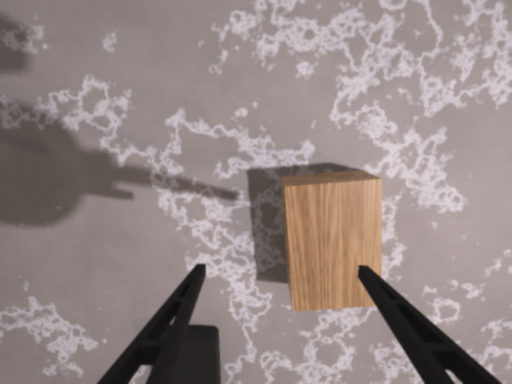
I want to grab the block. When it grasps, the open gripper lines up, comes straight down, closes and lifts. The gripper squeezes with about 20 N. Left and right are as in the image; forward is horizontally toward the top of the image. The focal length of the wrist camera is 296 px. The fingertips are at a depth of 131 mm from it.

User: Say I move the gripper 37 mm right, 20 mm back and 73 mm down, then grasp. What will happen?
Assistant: It's held firmly, and lifts cleanly.
